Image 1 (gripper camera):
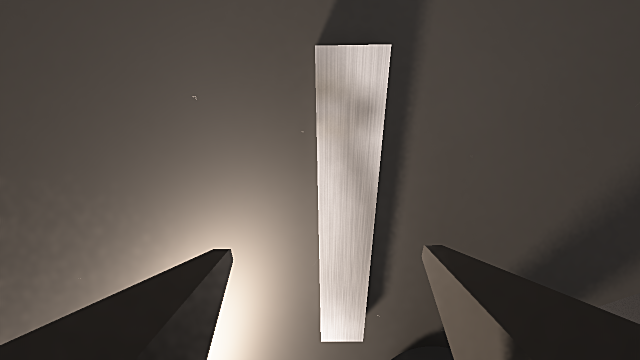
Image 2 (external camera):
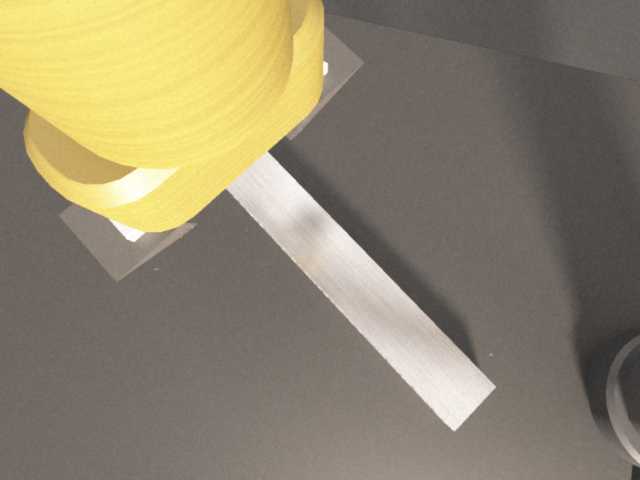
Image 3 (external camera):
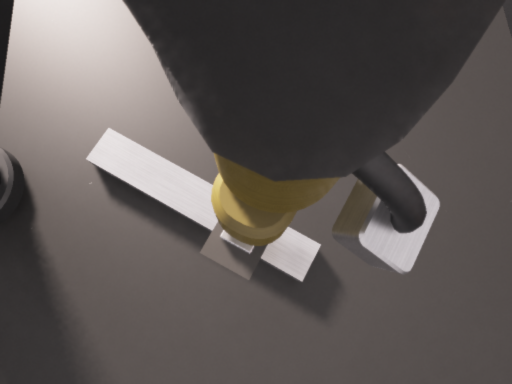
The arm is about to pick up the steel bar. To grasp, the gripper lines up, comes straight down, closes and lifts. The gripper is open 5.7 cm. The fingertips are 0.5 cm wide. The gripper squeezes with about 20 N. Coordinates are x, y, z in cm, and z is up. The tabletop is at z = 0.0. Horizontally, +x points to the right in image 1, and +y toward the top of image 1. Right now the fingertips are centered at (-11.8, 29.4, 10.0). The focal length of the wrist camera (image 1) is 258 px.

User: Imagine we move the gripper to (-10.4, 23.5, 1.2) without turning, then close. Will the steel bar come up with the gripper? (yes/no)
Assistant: yes

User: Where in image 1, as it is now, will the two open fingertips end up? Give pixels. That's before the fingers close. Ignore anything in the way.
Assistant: (304, 231) and (384, 230)

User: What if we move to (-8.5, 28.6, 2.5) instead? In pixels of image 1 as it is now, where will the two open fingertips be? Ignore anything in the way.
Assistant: (332, 174) and (432, 171)

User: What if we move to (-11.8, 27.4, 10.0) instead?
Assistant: (241, 299) and (412, 297)

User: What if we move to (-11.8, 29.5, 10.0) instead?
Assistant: (231, 252) and (423, 248)

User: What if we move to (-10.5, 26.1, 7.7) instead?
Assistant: (289, 275) and (420, 273)

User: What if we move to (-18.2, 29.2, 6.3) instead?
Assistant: (112, 199) and (242, 196)

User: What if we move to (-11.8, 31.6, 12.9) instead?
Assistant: (157, 272) and (509, 266)

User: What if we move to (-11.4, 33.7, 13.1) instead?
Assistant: (130, 158) and (617, 146)
